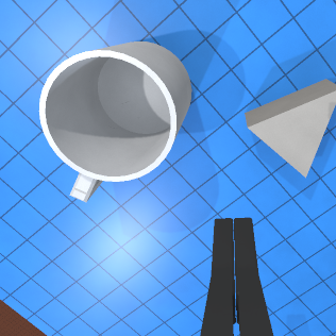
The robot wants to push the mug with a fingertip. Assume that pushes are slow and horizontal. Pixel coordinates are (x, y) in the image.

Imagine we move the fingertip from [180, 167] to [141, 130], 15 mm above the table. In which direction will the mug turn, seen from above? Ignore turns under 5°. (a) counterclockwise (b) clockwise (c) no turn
b
